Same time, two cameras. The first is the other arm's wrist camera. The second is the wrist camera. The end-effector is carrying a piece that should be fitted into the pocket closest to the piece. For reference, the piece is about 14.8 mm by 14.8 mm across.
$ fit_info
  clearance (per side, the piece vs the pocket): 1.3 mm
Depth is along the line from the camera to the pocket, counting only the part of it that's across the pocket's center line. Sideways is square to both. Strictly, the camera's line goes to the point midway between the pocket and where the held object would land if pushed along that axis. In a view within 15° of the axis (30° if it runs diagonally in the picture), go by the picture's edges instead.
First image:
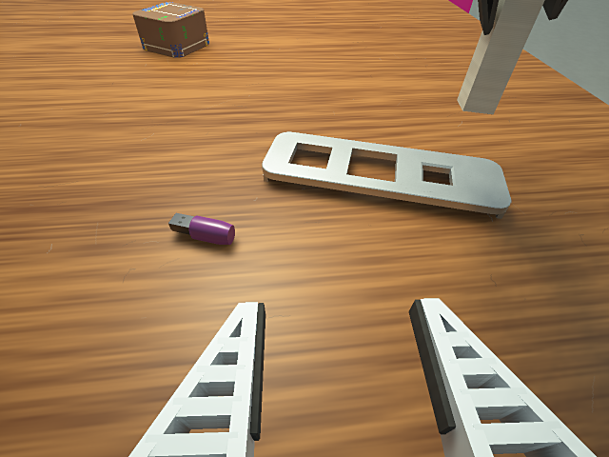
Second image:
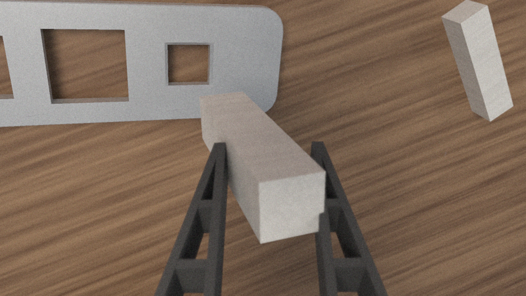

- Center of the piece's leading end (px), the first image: (474, 107)
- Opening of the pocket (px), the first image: (437, 173)
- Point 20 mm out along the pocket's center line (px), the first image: (448, 145)
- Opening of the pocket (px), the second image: (189, 66)
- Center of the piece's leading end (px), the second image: (222, 115)
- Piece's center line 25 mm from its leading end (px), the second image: (243, 142)
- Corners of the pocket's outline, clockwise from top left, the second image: (167, 45), (210, 45), (209, 85), (168, 86)
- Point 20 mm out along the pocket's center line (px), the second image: (197, 82)
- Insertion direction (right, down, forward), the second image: [-0.28, -0.46, 0.84]
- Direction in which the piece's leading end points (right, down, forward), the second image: [-0.31, -0.38, 0.87]
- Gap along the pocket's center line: 44.6 mm
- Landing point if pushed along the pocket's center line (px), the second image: (200, 72)
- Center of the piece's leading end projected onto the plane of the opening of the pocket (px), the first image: (446, 177)

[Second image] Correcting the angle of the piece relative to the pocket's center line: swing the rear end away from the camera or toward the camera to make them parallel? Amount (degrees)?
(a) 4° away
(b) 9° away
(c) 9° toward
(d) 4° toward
a

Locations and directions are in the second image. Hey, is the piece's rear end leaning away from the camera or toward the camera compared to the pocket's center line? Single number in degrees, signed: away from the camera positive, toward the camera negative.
-4

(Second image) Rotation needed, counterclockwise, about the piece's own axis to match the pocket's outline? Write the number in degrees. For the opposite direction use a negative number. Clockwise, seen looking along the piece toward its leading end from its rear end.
-4

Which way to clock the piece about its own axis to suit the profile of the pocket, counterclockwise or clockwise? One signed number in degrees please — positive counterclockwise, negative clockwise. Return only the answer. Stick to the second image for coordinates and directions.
-4

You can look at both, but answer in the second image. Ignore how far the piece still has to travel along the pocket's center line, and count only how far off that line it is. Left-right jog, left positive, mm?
3.0 mm

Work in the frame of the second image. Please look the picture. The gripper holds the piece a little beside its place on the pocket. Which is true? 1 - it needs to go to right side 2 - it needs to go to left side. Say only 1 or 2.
2

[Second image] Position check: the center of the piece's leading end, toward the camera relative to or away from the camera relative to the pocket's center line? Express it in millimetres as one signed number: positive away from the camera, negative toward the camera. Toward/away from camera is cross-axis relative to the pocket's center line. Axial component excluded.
4.5

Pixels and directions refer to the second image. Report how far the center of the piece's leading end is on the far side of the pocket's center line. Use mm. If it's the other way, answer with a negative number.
4.5
